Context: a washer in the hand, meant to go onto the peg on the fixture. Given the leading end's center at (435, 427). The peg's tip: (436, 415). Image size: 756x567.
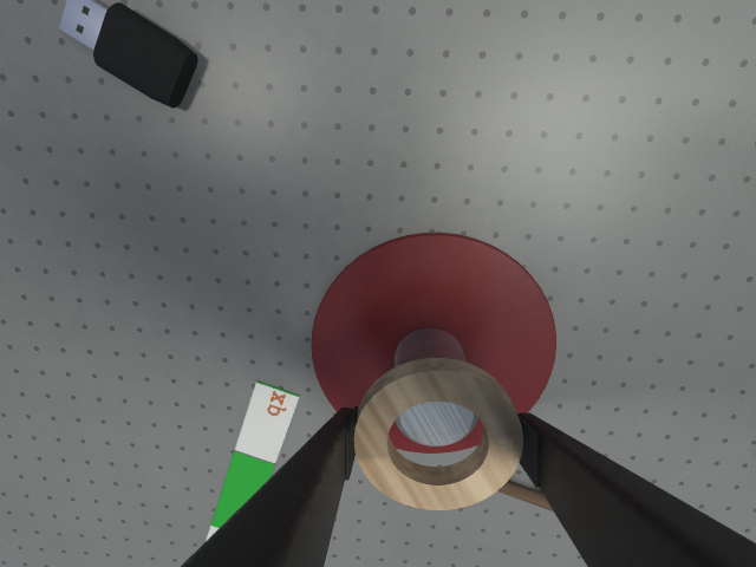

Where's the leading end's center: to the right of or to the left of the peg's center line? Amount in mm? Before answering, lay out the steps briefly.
Leading end at (435, 427), peg at (436, 415)
Gap along the axis ≈ 0.2 mm
Pushed straight on, it lands at (435, 427)
Its miss has a component of 2.5 px to the left
Scale that way ≈ 3.59 px/mm
Offset = 2.5 / 3.59 = 0.7 mm
=> Left, 0.7 mm
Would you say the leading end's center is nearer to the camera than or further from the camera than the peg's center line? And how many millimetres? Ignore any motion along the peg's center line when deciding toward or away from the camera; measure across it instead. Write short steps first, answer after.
Leading end at (435, 427), peg at (436, 415)
Gap along the axis ≈ 0.2 mm
Pushed straight on, it lands at (435, 427)
Its miss has a component of 12.2 px further from the camera
Scale that way ≈ 3.04 px/mm
Offset = 12.2 / 3.04 = 4.0 mm
=> Further, 4.0 mm
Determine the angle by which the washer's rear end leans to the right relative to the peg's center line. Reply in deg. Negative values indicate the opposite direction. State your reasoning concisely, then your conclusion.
Leading end at (435, 427)
10 mm back along its center line: (438, 452)
If it were straight, that would be at (438, 452)
The difference has a component of 0.1 px to the left
At about 3.9 px/mm, that's 0.1 / 3.9 = 0.0 mm
Its rear end leans asin(0.0 / 10) = 0° that way
=> 0
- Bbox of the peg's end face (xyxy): [399, 382, 473, 445]
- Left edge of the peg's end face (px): (399, 418)
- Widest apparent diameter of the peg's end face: 74 px
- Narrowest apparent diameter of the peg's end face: 62 px
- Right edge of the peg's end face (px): (473, 411)
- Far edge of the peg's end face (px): (440, 445)
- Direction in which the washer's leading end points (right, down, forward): [0.05, -0.31, 0.95]
